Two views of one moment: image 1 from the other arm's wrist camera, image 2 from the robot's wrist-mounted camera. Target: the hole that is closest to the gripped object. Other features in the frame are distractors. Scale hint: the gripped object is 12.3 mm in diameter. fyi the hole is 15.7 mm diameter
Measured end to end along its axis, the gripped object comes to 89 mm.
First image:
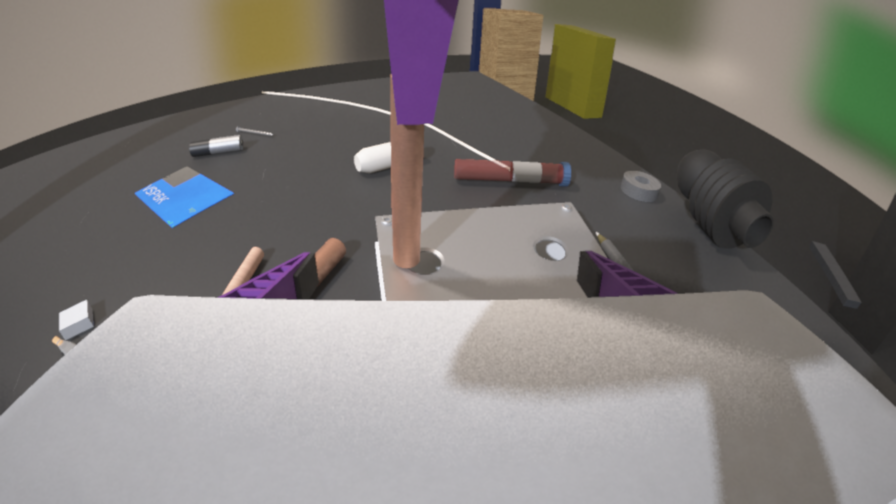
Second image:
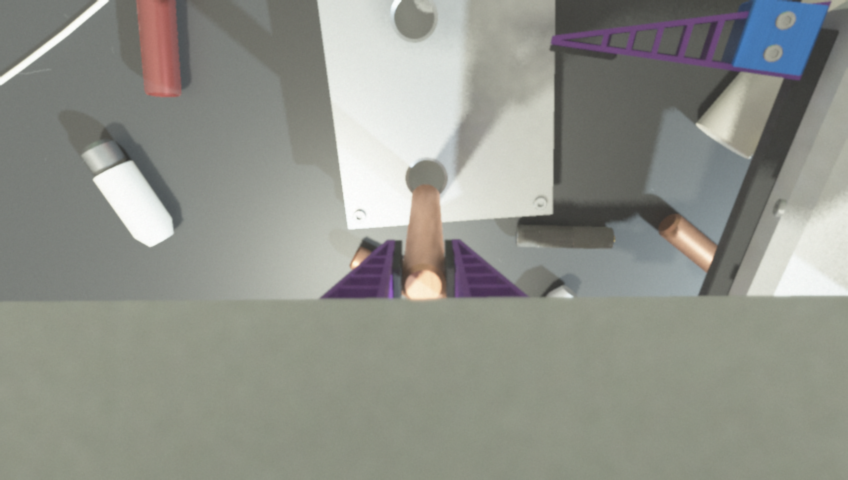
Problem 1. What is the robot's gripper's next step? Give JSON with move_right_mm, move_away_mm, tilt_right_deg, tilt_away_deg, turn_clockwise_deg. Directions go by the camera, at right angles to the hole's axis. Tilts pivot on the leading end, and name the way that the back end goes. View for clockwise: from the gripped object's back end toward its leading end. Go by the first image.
{"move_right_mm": 8.3, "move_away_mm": 0.4, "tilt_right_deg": 0, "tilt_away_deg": -1, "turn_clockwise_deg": 0}
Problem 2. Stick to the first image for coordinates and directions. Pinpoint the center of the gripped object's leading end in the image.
x=406, y=260
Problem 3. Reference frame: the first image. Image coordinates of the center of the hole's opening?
x=424, y=260
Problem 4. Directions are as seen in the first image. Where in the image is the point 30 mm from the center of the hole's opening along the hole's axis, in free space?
x=426, y=208
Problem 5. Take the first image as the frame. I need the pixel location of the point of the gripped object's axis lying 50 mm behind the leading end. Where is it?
x=406, y=167
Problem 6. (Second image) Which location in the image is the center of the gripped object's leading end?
x=425, y=197
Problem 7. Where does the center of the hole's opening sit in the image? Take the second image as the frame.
x=426, y=178
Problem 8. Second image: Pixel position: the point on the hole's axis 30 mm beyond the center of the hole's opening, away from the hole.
x=426, y=197
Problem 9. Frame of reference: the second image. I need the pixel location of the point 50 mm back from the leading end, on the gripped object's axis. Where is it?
x=424, y=237
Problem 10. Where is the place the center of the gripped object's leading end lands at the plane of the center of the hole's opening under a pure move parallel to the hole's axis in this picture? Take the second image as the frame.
x=425, y=197
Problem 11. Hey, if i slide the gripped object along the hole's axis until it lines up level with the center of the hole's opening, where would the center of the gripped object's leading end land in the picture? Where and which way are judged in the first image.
x=406, y=261
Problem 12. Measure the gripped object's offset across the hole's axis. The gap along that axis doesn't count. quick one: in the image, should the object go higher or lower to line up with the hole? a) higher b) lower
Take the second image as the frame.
a
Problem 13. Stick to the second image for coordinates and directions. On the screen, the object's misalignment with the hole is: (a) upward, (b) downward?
(b) downward
